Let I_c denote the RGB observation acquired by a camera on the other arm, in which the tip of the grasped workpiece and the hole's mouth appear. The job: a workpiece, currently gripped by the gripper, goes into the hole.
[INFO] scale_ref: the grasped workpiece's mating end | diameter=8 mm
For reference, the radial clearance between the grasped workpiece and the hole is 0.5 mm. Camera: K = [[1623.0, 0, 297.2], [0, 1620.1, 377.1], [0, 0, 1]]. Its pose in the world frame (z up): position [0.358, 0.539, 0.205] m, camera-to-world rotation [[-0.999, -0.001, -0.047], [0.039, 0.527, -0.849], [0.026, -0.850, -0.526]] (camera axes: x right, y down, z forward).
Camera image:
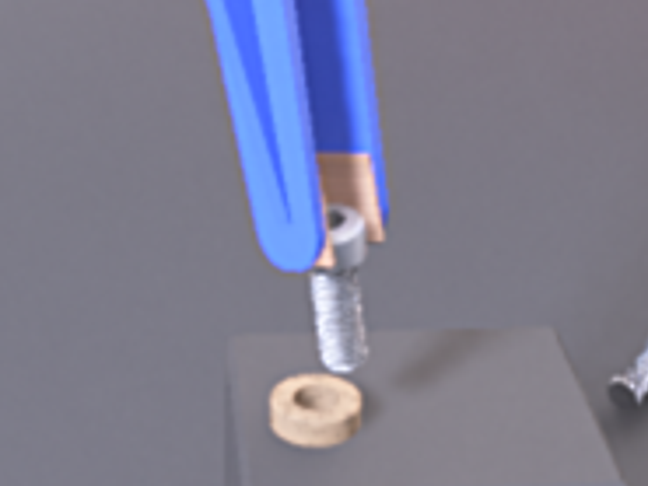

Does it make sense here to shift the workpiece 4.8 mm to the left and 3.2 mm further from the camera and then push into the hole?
Not yet. Swing the workpiece's tail end 8° to the right and 5° further from the camera, pivoting on its leading end. Then make that move, and guide it straight in.
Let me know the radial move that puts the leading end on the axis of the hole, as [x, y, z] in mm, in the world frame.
[4.5, -3.6, 0.0]
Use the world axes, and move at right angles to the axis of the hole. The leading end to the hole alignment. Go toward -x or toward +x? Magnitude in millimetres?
4.5 mm +x
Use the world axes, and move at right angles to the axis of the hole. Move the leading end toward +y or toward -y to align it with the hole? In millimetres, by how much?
3.6 mm -y
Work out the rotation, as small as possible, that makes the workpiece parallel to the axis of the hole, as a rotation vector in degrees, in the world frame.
[4, -9, 0]
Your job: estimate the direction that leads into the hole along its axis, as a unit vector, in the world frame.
[0.00, 0.00, -1.00]
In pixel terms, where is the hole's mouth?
(316, 397)
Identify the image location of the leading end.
(344, 358)
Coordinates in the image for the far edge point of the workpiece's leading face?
(344, 345)
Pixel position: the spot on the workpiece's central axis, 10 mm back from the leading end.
(338, 312)
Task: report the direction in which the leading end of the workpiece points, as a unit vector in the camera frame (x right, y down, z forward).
[0.12, 0.80, 0.59]
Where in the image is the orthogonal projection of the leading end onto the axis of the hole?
(318, 348)
